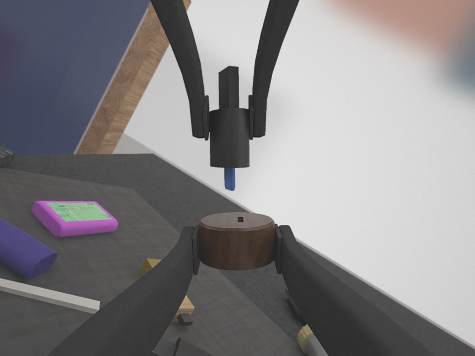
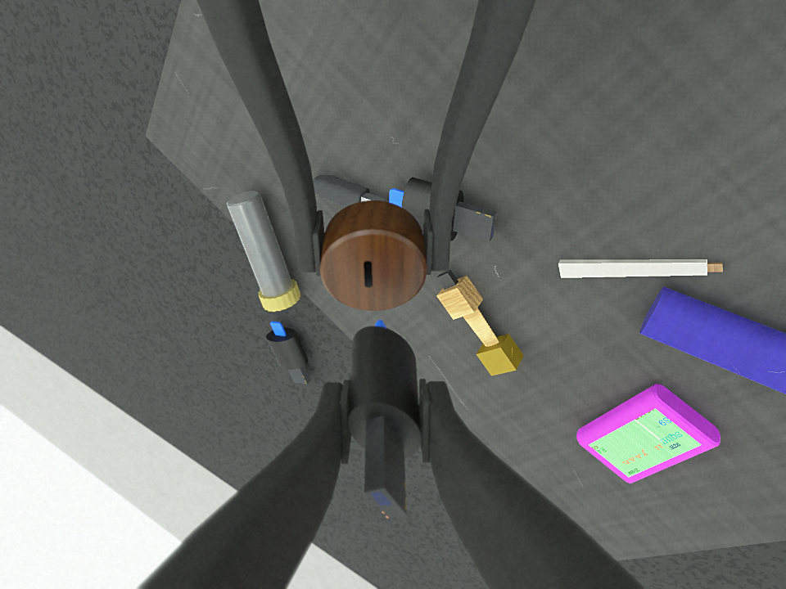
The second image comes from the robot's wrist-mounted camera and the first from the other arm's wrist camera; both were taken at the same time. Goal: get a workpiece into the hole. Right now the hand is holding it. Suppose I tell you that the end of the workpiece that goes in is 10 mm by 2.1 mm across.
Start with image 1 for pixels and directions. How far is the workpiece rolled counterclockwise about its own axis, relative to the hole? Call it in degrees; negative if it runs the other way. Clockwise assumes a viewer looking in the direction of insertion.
21.8
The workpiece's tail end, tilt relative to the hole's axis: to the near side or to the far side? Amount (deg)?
0.0°
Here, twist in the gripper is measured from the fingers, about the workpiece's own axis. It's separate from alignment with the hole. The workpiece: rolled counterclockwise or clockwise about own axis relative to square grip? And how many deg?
counterclockwise, 21.8°
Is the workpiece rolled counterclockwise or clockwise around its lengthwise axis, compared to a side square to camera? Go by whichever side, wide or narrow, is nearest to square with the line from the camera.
counterclockwise
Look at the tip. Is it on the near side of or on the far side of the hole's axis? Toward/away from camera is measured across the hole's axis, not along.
far side
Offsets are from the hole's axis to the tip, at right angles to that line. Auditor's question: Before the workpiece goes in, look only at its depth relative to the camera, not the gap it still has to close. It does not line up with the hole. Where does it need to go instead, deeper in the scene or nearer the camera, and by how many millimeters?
Nearer the camera, 11.8 mm
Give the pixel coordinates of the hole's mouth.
[240, 219]
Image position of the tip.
[229, 189]
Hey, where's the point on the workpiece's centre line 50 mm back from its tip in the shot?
[228, 78]
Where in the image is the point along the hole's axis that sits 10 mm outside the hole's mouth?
[240, 195]
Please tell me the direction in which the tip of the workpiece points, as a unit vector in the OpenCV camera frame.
[0.01, 1.00, 0.07]
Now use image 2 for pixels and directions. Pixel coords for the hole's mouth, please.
[368, 274]
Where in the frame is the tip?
[384, 328]
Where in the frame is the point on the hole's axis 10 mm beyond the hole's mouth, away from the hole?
[367, 297]
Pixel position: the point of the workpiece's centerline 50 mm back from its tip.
[386, 488]
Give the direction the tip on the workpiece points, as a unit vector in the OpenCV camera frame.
[-0.02, -0.66, 0.75]
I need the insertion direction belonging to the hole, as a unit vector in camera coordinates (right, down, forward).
[-0.02, -0.66, 0.75]
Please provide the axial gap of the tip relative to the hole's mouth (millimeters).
11.1 mm
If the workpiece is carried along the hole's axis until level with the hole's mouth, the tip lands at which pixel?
[384, 303]
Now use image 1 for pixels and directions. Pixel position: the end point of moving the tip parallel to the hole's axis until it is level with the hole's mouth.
[230, 213]
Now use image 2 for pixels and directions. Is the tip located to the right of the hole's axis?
yes
